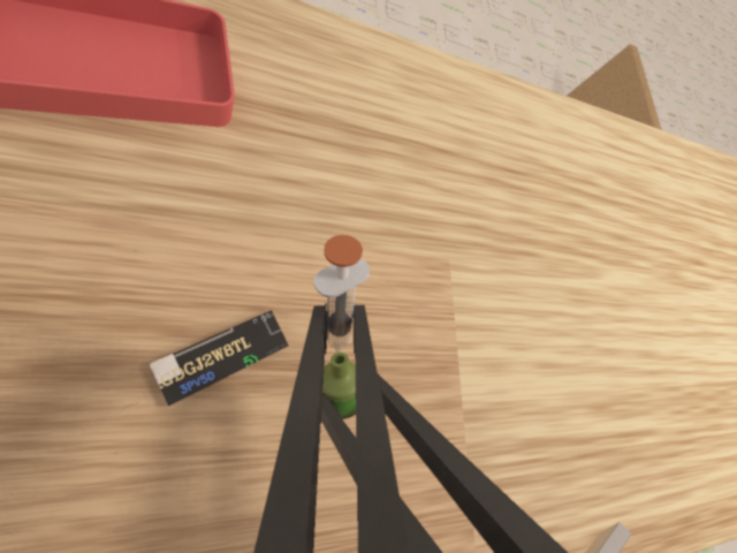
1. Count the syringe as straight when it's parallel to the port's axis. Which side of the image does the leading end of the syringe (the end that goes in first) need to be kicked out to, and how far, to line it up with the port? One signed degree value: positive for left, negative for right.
-3°
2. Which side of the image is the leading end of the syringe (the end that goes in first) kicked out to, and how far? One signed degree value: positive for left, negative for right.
3°
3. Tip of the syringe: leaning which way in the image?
Left
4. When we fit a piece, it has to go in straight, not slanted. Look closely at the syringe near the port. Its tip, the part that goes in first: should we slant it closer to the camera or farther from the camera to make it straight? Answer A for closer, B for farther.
A
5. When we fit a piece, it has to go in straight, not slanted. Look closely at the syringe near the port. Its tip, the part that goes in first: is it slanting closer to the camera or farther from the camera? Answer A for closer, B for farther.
B
